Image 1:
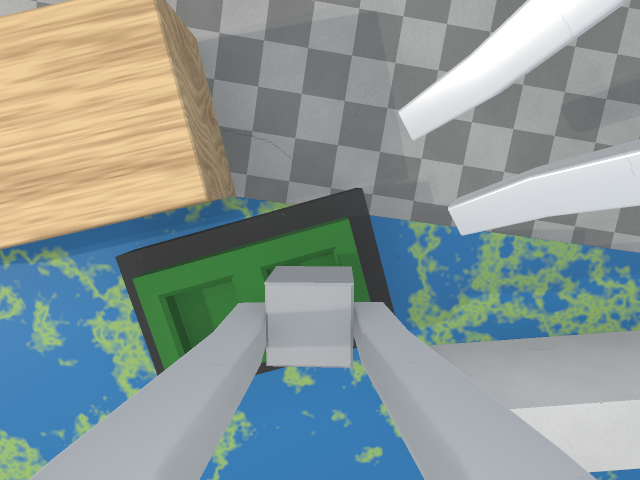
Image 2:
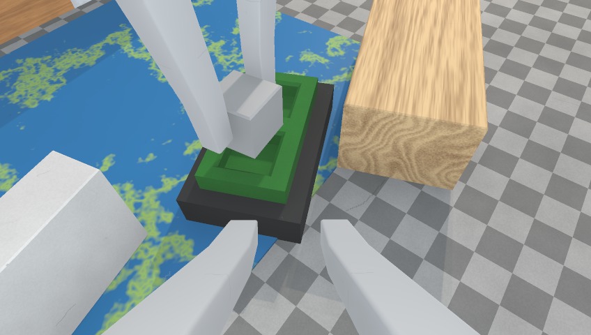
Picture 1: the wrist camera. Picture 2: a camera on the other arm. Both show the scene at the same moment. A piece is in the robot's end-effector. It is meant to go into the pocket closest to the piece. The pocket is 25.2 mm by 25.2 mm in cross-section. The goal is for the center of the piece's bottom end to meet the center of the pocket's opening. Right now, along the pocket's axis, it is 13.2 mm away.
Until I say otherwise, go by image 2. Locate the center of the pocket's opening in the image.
(250, 148)

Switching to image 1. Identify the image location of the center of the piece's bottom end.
(314, 301)

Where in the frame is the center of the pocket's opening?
(308, 294)

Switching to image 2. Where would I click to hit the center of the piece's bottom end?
(246, 133)

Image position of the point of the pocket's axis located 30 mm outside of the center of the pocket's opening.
(241, 102)

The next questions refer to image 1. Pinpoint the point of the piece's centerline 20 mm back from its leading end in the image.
(309, 322)

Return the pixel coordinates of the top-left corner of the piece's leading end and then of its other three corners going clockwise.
(279, 267), (349, 268), (348, 335), (280, 334)

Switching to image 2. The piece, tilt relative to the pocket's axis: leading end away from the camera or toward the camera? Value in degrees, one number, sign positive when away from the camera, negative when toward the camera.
-3

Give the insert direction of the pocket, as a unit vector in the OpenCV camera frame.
[0.02, 0.60, 0.80]

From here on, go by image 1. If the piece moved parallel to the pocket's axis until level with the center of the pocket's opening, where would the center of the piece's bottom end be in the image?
(313, 291)

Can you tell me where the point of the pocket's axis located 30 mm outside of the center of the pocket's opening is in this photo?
(308, 321)

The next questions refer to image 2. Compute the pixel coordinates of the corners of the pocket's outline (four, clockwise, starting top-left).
(234, 126), (281, 133), (268, 173), (217, 164)

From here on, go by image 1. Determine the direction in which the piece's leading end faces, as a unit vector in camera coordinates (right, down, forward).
[0.05, -0.15, 0.99]

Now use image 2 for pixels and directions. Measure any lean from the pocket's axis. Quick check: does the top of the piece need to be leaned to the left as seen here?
Yes.

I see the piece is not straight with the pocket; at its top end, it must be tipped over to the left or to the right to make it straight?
It must be tipped to the left.

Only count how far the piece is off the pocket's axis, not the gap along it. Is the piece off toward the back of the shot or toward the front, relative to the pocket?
Toward the front

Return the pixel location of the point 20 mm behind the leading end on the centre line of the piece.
(241, 97)

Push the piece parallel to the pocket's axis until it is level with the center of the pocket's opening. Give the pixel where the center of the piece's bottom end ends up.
(250, 151)

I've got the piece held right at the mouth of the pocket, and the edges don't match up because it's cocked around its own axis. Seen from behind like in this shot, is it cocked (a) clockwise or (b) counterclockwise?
a

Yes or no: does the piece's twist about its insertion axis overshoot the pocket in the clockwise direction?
Yes

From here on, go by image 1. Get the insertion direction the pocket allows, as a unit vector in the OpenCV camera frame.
[-0.02, -0.15, 0.99]

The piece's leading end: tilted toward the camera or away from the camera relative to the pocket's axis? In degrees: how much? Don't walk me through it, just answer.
0°
